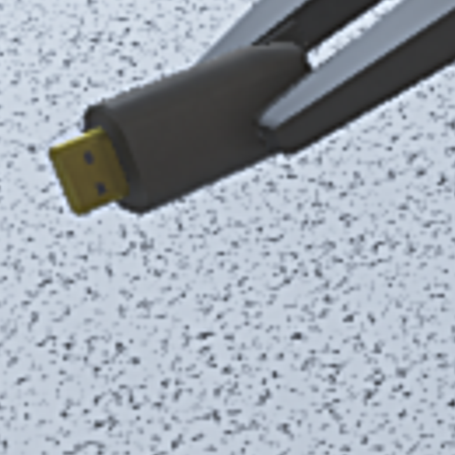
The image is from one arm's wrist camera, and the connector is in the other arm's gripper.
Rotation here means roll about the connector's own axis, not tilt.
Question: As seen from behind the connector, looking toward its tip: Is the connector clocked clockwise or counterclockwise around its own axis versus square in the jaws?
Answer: Clockwise
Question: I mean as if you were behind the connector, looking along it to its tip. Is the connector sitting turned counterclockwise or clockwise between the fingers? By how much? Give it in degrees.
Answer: Clockwise, 15°
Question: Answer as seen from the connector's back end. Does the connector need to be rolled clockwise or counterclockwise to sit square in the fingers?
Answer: Counterclockwise
